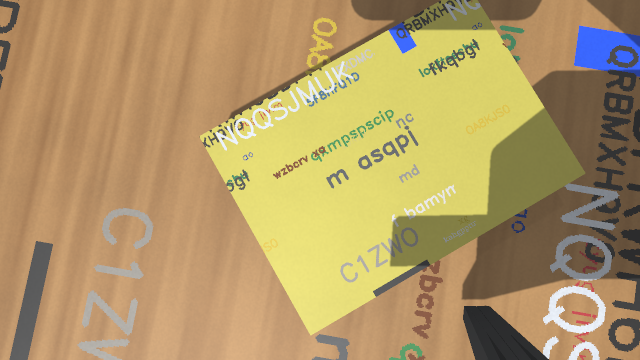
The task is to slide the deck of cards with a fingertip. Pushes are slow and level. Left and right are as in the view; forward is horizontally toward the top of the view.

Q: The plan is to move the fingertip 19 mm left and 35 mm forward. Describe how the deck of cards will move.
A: It slides along with almost no turn.
